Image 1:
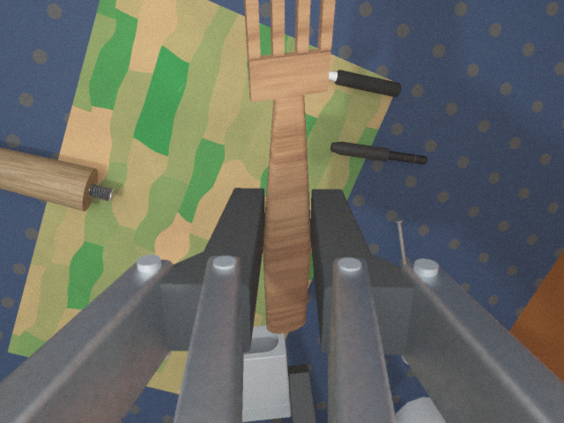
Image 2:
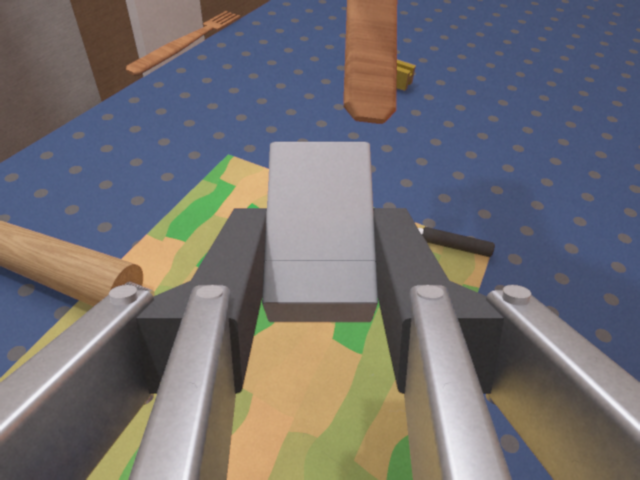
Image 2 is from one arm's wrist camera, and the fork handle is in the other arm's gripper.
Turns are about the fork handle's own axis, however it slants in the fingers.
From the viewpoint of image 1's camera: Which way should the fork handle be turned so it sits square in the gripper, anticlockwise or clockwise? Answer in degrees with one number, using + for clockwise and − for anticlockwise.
16

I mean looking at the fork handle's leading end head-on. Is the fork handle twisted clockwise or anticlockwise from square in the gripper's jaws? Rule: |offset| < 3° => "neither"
Clockwise

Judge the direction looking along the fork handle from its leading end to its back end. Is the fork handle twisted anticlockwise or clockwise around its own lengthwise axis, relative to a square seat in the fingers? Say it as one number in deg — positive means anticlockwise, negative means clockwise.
-16

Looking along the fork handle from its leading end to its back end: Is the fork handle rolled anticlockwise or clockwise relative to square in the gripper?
Clockwise

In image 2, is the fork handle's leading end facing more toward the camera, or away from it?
Toward
